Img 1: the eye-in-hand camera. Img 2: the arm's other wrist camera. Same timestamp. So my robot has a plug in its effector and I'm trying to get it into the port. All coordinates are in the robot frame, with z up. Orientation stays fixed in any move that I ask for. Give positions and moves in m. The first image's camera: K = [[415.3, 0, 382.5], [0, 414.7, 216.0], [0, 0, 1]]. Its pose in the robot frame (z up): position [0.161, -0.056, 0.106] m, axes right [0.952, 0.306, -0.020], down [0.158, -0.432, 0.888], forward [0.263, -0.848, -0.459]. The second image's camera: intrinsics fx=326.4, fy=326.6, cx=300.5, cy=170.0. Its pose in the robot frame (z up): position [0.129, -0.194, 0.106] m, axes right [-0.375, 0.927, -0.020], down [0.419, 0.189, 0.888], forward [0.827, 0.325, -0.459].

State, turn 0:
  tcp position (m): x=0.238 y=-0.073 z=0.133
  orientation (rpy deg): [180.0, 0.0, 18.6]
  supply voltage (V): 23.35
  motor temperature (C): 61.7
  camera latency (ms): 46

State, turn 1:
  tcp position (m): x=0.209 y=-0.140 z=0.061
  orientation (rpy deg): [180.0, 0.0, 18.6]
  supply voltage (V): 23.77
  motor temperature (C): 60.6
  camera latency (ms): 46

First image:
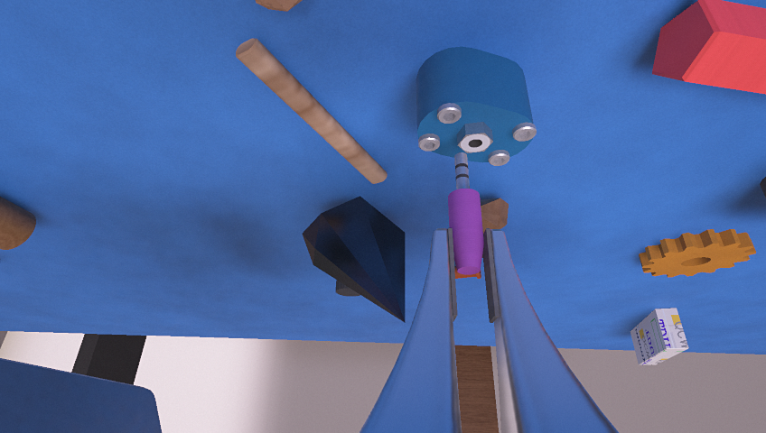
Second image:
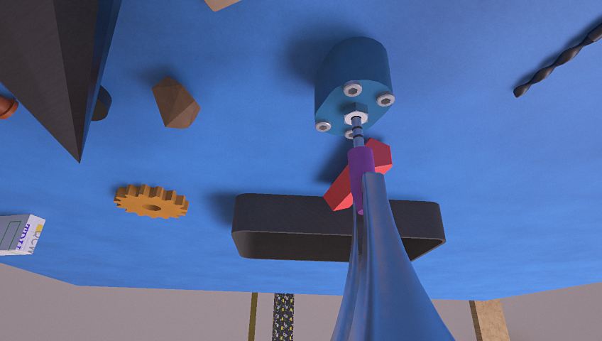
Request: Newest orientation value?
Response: [180.0, 0.0, 18.6]

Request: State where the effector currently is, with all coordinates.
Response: x=0.209 y=-0.140 z=0.061

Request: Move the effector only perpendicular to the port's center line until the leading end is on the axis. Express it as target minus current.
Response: x=0.004 y=0.002 z=0.000

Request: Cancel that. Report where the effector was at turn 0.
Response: x=0.238 y=-0.073 z=0.133
